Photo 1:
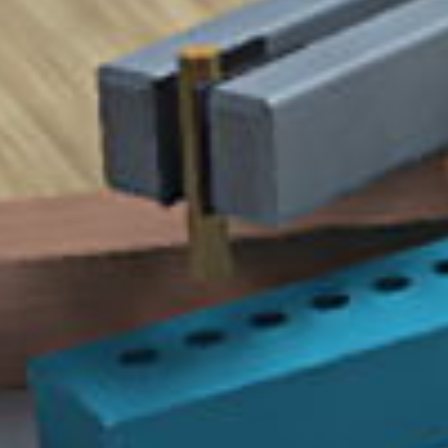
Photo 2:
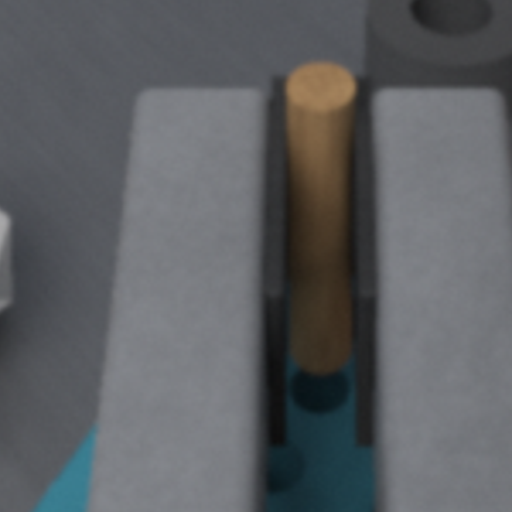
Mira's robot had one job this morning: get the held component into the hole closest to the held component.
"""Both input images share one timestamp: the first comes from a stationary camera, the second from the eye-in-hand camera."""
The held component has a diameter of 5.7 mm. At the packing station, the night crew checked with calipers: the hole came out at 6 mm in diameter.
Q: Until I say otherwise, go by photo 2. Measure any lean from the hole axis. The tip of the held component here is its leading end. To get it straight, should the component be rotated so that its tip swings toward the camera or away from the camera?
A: Toward the camera
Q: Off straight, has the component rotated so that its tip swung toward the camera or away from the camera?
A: Away from the camera
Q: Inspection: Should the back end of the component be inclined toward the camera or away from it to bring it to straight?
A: The back end should be inclined 3.5° away from the camera.
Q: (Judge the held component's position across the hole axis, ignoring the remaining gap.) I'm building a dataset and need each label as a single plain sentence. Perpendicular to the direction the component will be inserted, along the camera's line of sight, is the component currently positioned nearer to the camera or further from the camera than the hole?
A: It is positioned nearer to the camera.
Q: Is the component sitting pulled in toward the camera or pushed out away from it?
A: Pulled in toward the camera, 2.9 mm.
